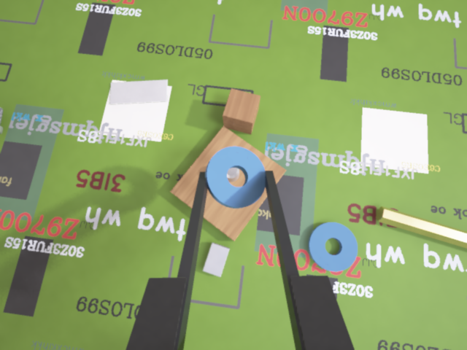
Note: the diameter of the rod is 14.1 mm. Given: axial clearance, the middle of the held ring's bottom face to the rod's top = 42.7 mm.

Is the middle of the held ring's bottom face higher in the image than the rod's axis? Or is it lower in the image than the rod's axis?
Lower
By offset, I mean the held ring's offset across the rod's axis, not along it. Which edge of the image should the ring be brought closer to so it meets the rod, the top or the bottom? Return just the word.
top
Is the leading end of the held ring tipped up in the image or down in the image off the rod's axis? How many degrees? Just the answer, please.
1° down
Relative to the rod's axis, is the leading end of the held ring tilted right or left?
Left
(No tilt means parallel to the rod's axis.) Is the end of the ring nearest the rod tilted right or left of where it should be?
left
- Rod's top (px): [231, 169]
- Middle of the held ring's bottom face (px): [234, 178]
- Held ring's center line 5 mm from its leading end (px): [237, 176]
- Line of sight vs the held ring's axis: 23°
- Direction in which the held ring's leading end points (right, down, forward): [-0.32, 0.23, 0.92]
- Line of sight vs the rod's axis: 14°
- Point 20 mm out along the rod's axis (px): [230, 163]
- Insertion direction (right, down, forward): [0.01, 0.22, 0.97]
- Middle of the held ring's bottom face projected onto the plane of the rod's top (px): [235, 188]
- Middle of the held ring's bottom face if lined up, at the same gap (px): [229, 155]
